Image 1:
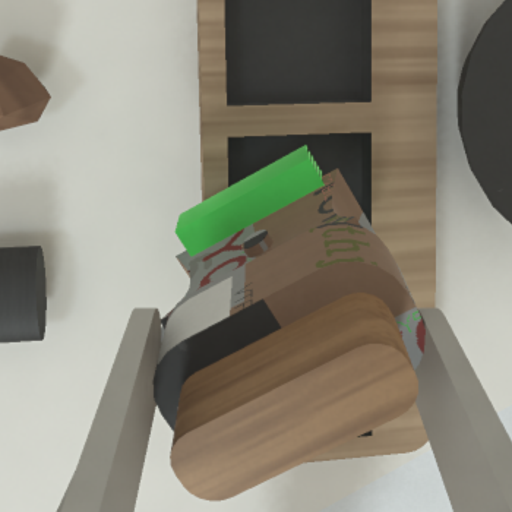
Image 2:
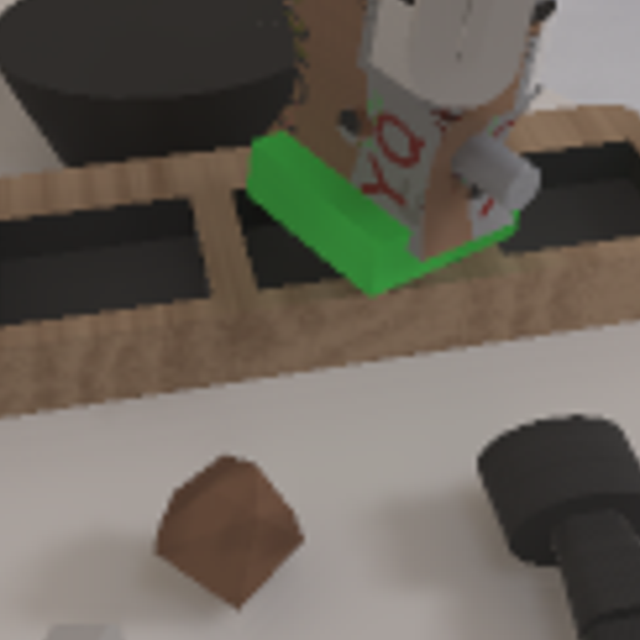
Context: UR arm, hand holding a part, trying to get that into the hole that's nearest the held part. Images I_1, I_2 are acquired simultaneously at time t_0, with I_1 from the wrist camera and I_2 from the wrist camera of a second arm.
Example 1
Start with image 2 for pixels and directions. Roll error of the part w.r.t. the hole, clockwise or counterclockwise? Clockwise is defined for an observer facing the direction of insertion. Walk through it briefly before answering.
Across its tip, its midline runs from (322, 172) to (441, 267)
Matched to the hole, that would run from (362, 166) to (398, 275)
So it's rolled about 30° counterclockwise
Final answer: Counterclockwise
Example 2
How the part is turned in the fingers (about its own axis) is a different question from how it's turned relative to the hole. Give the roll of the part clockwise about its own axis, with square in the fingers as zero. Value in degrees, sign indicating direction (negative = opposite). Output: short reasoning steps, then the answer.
Across its tip, its midline runs from (322, 172) to (441, 267)
Square in the fingers, that would run from (363, 166) to (397, 275)
So it's rolled about 30° counterclockwise
Final answer: -30
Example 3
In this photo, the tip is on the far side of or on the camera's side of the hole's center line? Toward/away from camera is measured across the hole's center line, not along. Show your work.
Image 2: tip at (380, 218), hole at (342, 225)
Image 1: tip at (277, 235), hole at (301, 206)
Let g be the gap along the axis, d the offset away from image 2's camera, and s the offset to the right in image 2
s ≈ 6.4 mm
In image 2 it looks 0.7 mm out along the axis: 0.86 g + 0.51 d - 0.01 s = 0.7
In image 1 it looks -8.2 mm across the axis (right is positive): 0.65 d - 0.76 s = -8.2
Solving: g = 3.9 mm, d = -5.1 mm
Final answer: Camera's side
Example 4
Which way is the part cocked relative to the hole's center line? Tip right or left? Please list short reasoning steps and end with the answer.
Tip at (380, 218)
20 mm back along its center line: (398, 117)
If it were straight, that would be at (375, 110)
The difference has a component of 21.9 px right
At about 6.29 px/mm, that's 21.9 / 6.29 = 3.5 mm
Its back end leans asin(3.5 / 20) = 10° that way, so its tip points left
Final answer: Left
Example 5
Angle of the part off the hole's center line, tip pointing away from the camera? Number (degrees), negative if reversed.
6
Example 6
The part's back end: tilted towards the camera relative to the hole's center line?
Yes
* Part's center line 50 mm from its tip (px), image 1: (288, 373)
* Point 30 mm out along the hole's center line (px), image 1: (332, 242)
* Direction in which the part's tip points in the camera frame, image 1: [0.00, -0.25, 0.97]
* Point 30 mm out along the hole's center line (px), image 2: (334, 63)
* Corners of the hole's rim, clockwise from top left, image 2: (230, 190), (416, 166), (462, 261), (257, 291)
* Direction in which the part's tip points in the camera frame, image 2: [-0.18, 0.83, 0.53]
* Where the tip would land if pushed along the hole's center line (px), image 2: (380, 239)
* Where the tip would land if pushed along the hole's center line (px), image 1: (274, 230)
